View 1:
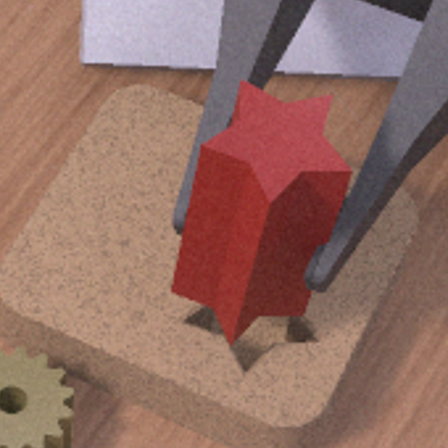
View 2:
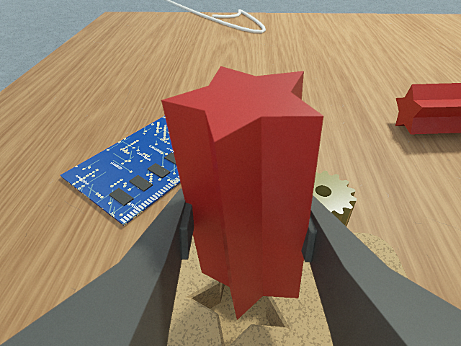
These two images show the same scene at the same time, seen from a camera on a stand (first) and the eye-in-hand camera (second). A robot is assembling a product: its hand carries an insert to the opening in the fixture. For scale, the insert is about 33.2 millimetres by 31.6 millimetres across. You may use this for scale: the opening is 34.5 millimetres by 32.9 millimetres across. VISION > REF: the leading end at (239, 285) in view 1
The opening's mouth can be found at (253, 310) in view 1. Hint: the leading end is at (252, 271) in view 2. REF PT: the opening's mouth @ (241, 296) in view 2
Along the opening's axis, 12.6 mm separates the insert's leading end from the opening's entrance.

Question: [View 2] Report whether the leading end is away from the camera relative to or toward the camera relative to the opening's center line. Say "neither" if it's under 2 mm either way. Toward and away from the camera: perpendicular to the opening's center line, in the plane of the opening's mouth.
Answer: away

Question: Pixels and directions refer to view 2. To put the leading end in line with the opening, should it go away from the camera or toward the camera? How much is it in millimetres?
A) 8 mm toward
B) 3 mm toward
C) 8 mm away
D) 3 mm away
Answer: B

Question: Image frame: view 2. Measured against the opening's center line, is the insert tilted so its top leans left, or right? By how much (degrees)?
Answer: left, 3°

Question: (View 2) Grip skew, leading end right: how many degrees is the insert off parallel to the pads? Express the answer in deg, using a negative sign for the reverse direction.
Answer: +6

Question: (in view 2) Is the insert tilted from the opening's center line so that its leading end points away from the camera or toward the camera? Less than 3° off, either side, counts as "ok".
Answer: ok

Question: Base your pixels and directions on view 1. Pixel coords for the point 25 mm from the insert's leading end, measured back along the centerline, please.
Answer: (253, 233)

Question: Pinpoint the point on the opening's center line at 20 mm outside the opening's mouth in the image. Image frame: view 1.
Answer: (261, 267)

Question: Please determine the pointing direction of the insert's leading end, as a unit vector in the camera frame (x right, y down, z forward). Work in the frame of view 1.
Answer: [-0.02, 0.52, 0.86]

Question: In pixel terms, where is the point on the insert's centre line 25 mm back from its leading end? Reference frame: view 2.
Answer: (250, 223)

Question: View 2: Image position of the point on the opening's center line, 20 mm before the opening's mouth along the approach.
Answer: (241, 266)

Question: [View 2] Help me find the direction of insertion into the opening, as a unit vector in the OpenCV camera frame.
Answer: [0.01, 0.75, 0.67]

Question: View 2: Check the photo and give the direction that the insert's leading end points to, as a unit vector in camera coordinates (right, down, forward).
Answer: [0.07, 0.76, 0.64]

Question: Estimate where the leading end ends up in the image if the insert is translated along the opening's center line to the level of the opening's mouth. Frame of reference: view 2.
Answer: (251, 289)

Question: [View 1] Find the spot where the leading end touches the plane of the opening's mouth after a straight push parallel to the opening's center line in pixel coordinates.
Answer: (235, 312)

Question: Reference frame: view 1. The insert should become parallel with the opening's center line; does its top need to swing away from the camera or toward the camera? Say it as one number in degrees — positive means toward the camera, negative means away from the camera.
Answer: -2

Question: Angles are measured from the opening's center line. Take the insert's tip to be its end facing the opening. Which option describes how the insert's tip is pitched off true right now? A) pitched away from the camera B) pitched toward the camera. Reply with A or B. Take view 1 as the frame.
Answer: A
